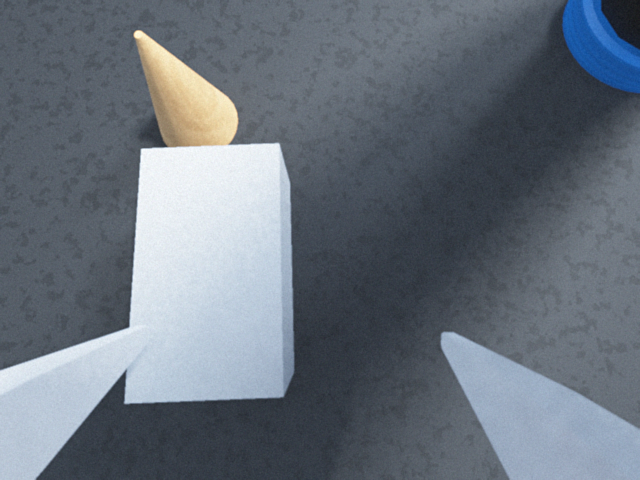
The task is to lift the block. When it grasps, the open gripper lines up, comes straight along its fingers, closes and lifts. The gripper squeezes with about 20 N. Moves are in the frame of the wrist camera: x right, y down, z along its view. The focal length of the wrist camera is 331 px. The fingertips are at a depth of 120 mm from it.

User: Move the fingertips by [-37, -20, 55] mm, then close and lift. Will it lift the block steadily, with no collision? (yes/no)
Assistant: yes

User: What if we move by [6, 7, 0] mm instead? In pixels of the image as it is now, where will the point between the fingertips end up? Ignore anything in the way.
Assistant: [312, 355]
